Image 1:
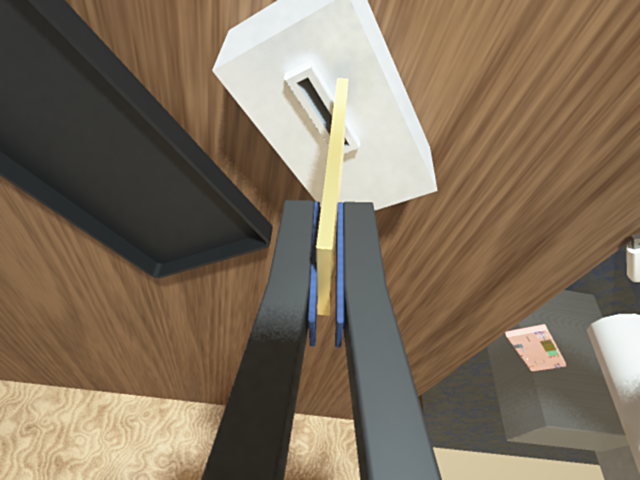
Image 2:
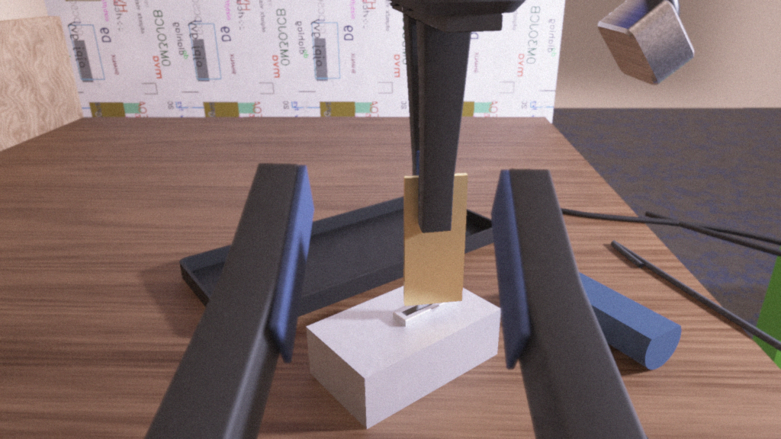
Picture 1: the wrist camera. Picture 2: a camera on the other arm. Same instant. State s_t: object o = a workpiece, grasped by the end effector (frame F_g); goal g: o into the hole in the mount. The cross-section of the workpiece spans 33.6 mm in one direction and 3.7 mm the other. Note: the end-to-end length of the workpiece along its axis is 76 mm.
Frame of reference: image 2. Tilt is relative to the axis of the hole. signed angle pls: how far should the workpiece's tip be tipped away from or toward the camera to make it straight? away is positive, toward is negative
+2°
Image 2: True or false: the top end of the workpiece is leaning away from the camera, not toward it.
True
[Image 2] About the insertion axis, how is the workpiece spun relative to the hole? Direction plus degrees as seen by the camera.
CW 29°
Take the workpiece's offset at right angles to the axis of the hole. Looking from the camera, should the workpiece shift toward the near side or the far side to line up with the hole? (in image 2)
Far side
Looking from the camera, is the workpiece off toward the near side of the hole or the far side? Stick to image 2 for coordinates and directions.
Near side
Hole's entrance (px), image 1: (324, 116)
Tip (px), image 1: (340, 119)
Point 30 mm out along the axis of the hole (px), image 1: (320, 167)
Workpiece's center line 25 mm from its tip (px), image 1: (336, 161)
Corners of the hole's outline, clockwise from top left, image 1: (296, 82), (308, 76), (349, 145), (339, 149)
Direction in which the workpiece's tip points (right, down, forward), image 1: [0.09, -0.78, 0.62]
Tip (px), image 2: (433, 302)
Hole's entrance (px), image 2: (426, 303)
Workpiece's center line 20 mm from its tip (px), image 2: (433, 270)
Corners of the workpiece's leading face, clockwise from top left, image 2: (403, 303), (460, 298), (462, 301), (404, 306)
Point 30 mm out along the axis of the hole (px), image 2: (427, 258)
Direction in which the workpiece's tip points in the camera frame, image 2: [0.01, 0.93, 0.36]
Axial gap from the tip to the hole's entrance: 4.7 mm
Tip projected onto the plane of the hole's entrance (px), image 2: (432, 309)
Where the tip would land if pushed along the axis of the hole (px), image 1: (341, 111)
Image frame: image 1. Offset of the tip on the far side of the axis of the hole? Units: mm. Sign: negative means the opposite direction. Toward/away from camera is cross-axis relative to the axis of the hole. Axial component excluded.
-2.4
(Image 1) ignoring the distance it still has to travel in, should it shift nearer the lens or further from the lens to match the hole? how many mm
further from the lens, 2.4 mm
